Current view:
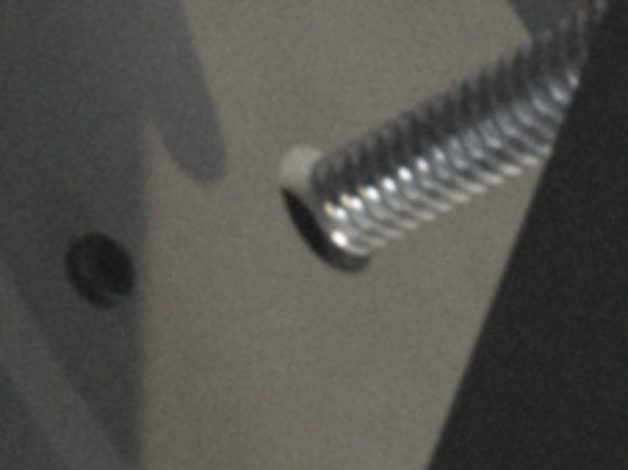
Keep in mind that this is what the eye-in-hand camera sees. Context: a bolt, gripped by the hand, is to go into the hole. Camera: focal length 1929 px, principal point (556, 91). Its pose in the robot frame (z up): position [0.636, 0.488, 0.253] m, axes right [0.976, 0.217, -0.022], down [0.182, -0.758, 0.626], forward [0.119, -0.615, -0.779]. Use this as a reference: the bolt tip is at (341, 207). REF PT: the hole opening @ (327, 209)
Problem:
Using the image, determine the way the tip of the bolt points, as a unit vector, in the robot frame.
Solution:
[-0.65, -0.76, -0.03]
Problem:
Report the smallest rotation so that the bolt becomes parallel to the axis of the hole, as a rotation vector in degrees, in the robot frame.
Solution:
[-1, 1, 0]
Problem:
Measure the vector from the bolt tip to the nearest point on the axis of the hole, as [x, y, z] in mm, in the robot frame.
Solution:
[6.4, -5.5, -14.3]
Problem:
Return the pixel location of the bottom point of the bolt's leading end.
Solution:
(367, 253)
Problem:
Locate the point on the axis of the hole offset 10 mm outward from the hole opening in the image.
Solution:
(420, 156)
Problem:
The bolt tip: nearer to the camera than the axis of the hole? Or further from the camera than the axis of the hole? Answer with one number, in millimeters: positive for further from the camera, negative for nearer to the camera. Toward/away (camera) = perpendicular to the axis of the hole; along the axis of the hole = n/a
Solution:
-16.6
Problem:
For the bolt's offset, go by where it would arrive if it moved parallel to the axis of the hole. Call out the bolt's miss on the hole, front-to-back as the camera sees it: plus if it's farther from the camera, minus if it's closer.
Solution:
-16.6 mm
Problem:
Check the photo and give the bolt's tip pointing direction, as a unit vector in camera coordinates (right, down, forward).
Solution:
[-0.80, 0.44, 0.41]
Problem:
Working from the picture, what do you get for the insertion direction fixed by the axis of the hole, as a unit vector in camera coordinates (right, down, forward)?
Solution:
[-0.80, 0.46, 0.39]
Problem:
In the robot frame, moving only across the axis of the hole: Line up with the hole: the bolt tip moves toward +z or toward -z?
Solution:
-z
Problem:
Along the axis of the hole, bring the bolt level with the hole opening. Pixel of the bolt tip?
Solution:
(231, 270)
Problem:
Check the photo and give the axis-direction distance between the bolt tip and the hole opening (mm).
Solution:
10.9 mm
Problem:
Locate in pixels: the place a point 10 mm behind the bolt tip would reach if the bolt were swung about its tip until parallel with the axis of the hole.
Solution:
(447, 146)
